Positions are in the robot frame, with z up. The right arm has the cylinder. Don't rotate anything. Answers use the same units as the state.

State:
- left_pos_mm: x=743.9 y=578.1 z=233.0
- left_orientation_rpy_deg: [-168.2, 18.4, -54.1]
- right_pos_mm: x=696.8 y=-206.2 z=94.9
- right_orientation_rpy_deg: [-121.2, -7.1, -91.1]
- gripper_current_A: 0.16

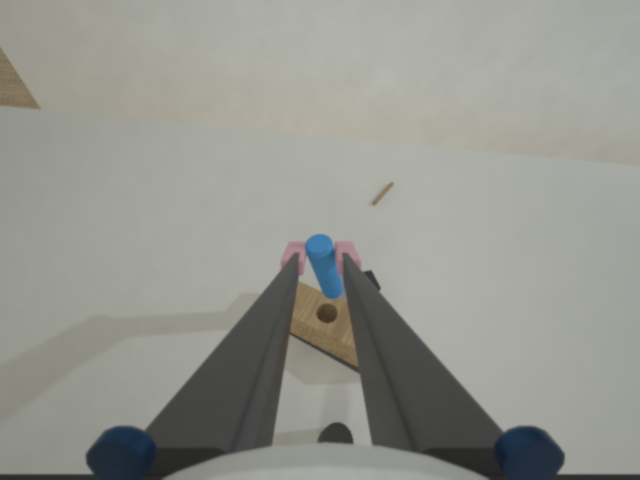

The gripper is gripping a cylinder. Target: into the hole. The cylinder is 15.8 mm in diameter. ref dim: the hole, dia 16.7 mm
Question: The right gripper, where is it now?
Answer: x=696.8 y=-206.2 z=94.9
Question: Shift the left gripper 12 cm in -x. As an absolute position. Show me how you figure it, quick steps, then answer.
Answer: Now at x=743.9 y=578.1 z=233.0
Move by x=-120.0 y=0.0 z=0.0
x: 743.9 - 120.0 = 623.9
y: 578.1 + 0.0 = 578.1
z: 233.0 + 0.0 = 233.0
Answer: x=623.9 y=578.1 z=233.0
